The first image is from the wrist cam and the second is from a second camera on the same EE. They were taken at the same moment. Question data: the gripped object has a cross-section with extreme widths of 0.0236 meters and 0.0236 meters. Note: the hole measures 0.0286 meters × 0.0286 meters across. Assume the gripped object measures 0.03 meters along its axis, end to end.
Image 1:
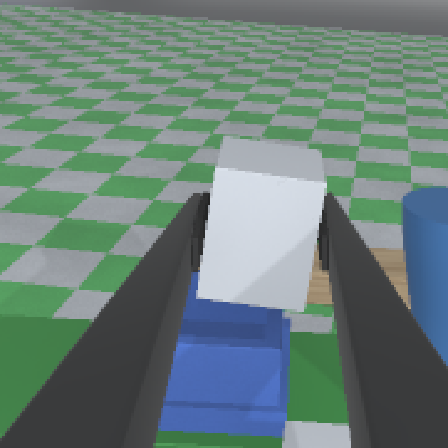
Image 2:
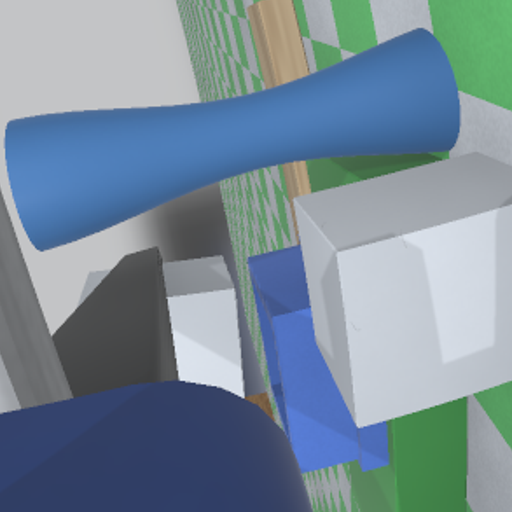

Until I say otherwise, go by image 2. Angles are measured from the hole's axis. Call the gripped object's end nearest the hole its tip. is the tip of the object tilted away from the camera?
yes
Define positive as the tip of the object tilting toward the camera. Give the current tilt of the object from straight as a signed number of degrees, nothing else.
-3
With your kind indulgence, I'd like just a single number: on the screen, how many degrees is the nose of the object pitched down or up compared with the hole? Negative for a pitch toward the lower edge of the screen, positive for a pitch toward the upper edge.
-5°
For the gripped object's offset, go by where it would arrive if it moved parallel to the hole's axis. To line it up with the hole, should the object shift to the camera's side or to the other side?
the other side
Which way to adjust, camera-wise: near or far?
Far.
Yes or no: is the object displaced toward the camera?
Yes
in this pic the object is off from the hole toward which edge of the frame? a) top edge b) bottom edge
a
